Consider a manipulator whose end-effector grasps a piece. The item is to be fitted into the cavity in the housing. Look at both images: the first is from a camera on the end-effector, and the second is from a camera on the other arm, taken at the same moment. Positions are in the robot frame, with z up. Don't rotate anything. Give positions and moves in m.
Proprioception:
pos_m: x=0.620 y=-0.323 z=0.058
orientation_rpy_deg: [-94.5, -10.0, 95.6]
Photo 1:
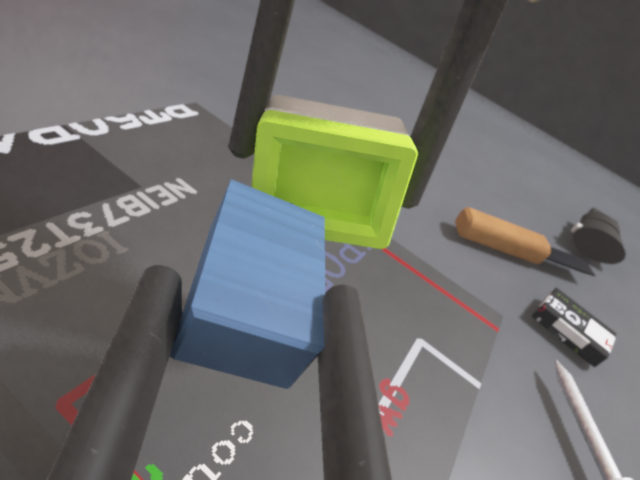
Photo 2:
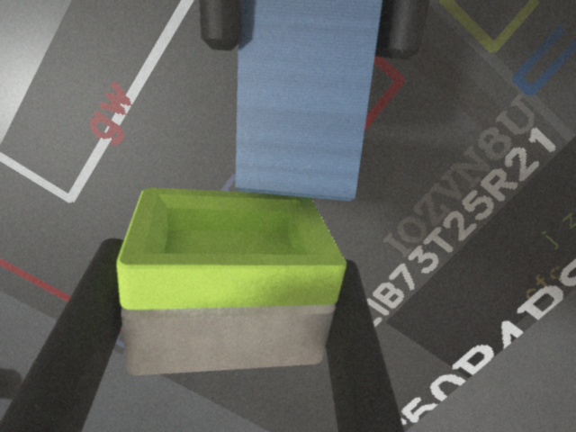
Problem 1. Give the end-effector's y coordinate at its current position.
-0.323
